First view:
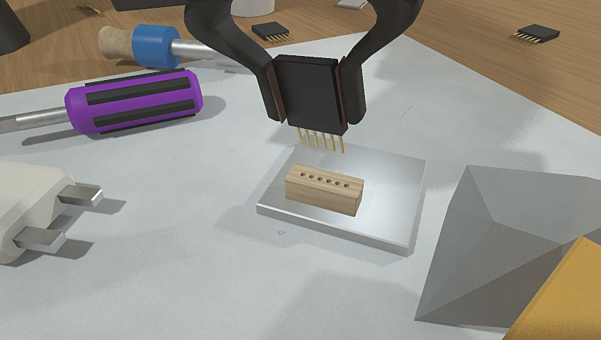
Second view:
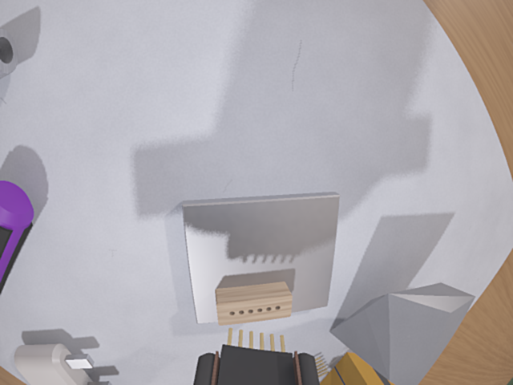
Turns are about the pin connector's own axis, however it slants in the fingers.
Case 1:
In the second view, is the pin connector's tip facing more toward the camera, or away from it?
away

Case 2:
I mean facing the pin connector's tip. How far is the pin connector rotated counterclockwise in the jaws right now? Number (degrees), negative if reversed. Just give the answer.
12.2

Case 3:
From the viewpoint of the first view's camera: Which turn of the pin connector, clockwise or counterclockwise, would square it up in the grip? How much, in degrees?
counterclockwise, 12.2 degrees

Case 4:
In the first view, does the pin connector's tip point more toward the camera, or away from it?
away

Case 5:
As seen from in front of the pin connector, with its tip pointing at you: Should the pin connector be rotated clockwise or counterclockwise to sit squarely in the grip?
clockwise
